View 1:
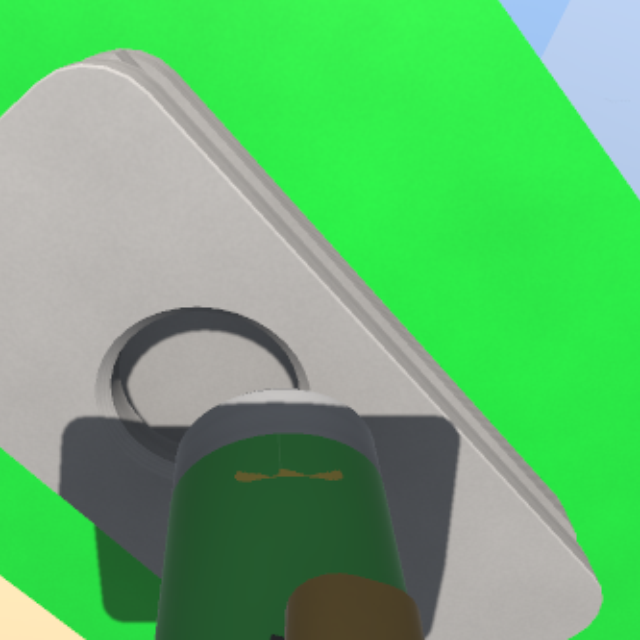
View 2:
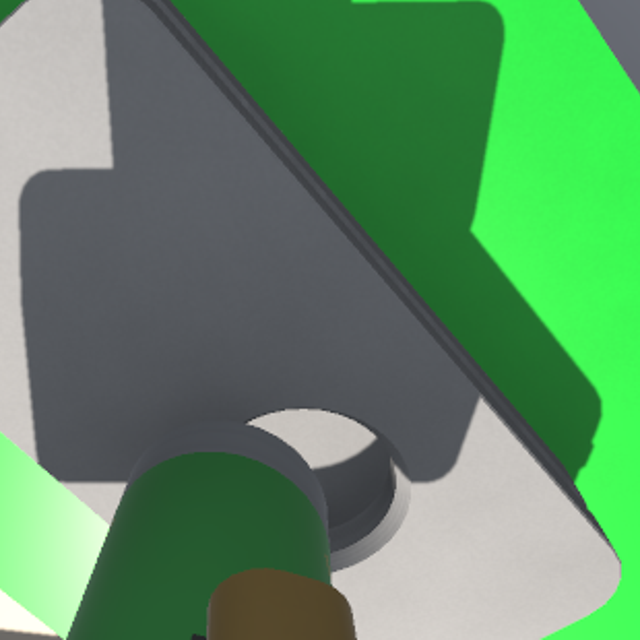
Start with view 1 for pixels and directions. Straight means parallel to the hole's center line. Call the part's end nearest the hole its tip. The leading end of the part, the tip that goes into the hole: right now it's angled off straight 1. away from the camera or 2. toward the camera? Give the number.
2
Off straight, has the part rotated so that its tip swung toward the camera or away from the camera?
Toward the camera
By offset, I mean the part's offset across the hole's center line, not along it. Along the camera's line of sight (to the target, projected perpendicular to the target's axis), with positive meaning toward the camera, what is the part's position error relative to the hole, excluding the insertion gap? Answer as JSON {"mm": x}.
{"mm": -2.4}
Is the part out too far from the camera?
Yes
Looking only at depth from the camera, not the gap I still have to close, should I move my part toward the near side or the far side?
Toward the near side.
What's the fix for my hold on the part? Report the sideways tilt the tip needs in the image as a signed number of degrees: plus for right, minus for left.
7°
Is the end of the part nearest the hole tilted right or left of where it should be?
left
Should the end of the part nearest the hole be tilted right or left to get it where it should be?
right
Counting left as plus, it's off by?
-13.3 mm
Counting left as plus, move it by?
13.3 mm
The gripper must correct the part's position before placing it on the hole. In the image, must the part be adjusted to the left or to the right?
To the left
